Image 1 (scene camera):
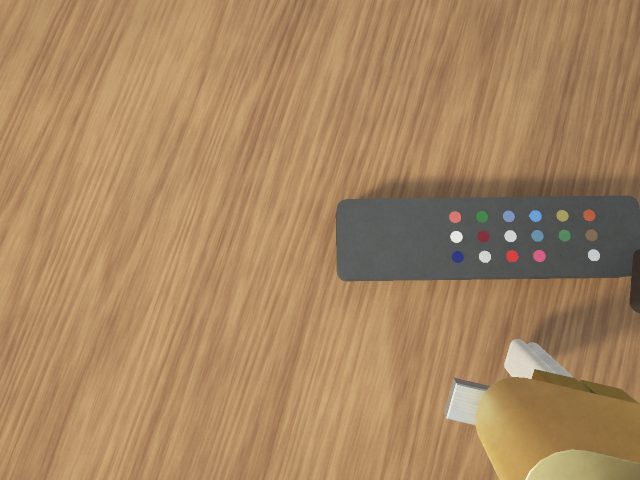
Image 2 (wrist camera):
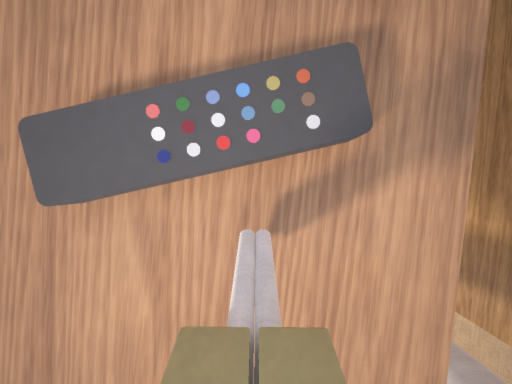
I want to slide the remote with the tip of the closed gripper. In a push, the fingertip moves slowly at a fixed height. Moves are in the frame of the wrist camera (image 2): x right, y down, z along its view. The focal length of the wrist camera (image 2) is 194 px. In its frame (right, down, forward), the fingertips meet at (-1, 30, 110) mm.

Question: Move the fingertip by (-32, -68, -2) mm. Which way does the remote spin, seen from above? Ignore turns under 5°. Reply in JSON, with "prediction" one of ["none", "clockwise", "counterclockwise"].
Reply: {"prediction": "none"}
